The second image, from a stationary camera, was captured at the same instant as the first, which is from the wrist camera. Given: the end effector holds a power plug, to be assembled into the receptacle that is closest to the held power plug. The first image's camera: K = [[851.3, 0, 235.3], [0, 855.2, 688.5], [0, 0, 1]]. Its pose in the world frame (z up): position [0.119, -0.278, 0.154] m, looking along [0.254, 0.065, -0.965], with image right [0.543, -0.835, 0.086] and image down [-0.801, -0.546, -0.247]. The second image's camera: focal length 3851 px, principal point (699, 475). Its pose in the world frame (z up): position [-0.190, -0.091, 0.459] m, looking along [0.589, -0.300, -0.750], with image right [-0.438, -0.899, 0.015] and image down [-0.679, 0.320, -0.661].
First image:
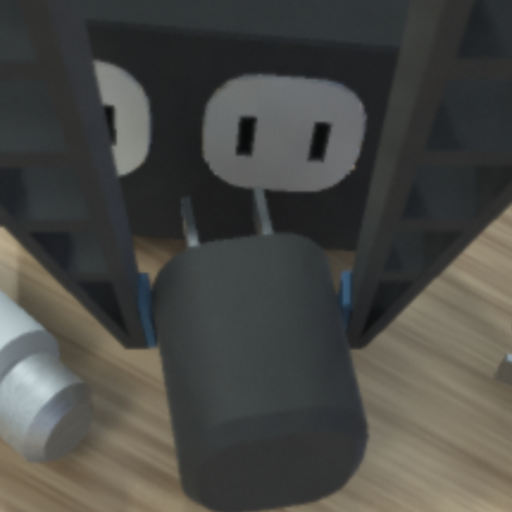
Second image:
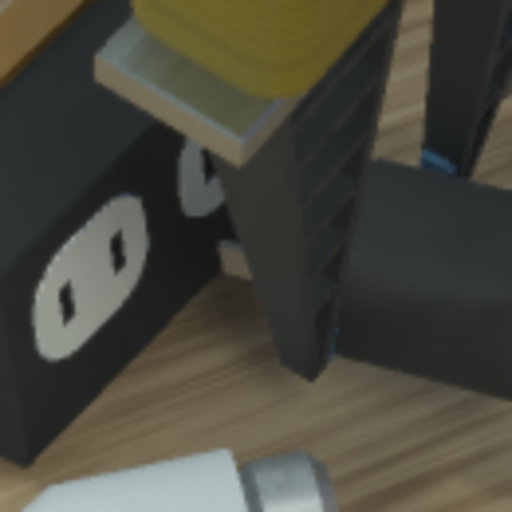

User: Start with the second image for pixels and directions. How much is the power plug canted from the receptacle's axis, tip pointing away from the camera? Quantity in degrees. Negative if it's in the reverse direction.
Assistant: -3
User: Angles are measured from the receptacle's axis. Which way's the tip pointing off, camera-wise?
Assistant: Toward the camera.
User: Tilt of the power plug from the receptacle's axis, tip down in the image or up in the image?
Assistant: Down
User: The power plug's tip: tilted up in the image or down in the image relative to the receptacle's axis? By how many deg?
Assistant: 10° down
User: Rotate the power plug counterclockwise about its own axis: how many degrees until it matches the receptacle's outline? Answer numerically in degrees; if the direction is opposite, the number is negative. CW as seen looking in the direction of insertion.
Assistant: -5
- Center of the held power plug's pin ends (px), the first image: (221, 205)
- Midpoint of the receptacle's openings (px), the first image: (282, 139)
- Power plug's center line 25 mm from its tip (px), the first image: (245, 321)
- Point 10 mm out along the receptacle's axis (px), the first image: (283, 187)
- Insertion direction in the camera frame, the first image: [0.00, -0.97, 0.25]
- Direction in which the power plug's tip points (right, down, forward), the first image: [-0.16, -0.94, 0.30]
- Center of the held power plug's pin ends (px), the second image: (238, 226)
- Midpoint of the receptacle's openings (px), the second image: (232, 138)
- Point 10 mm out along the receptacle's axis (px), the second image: (284, 161)
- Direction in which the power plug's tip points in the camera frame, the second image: [-0.93, -0.25, 0.29]
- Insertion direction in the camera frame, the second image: [-0.86, -0.40, 0.33]
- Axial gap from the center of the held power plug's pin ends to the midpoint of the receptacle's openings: 8 mm
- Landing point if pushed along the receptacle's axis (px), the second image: (199, 207)
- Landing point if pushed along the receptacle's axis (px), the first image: (222, 169)
